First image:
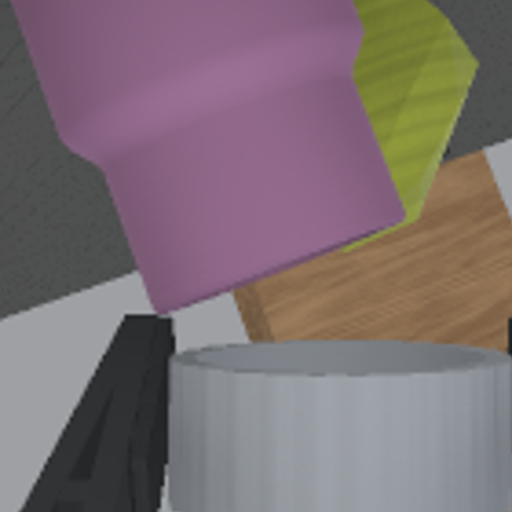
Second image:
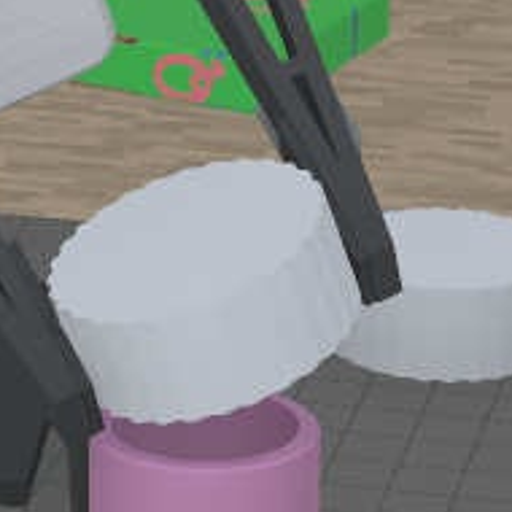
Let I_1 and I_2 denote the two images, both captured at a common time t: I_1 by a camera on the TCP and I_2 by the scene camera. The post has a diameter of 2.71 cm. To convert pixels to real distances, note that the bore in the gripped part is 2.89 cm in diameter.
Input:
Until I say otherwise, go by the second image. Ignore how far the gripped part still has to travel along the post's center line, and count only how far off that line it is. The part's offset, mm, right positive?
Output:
2.0 mm

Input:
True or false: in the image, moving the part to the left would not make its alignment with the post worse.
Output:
True

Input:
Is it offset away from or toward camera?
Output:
Away

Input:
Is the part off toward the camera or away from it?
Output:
away

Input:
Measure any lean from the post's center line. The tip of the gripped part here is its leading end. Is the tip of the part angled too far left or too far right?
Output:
Too far right

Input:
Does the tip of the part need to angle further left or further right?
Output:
Further left

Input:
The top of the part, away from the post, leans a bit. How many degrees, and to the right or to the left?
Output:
19° to the left

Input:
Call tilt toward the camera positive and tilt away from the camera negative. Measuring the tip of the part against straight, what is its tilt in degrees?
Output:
-10°

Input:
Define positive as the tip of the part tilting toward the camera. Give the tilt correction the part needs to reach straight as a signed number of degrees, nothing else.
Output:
10

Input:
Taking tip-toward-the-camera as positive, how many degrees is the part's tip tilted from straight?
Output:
-10 degrees
